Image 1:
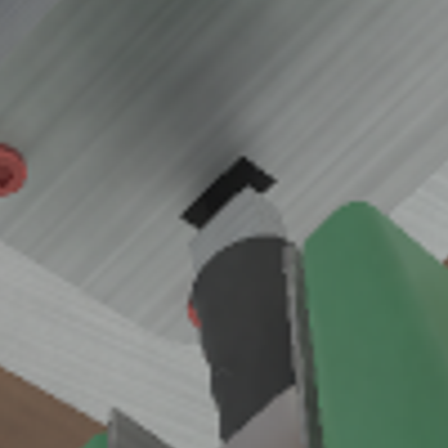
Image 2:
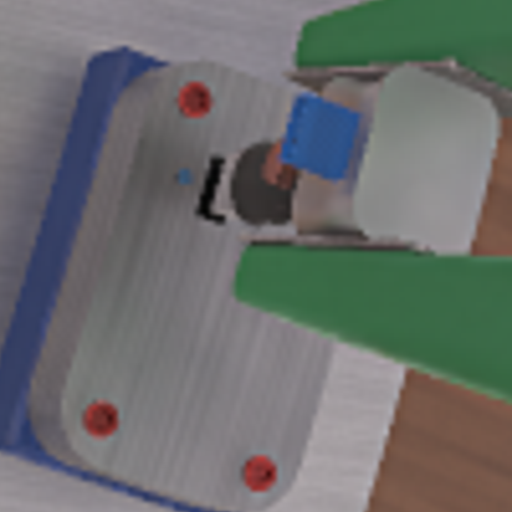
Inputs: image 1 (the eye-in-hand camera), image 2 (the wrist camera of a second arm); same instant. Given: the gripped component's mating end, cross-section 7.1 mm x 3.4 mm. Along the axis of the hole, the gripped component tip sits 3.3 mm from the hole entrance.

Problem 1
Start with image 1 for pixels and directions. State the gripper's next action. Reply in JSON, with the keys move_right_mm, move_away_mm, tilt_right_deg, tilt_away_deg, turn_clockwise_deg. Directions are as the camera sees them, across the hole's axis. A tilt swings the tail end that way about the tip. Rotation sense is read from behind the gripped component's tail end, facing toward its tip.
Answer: {"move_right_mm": 0.1, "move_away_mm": -0.1, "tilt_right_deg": 0, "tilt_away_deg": 0, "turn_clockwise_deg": 0}
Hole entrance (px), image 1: [227, 198]
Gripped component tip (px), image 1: [232, 223]
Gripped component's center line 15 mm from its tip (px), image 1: [262, 341]
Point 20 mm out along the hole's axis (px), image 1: [267, 354]
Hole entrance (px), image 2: [217, 189]
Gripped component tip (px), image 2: [230, 187]
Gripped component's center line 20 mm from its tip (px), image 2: [311, 178]
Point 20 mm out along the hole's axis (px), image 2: [297, 181]
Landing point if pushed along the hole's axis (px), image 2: [217, 188]
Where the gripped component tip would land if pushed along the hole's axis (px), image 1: [227, 199]
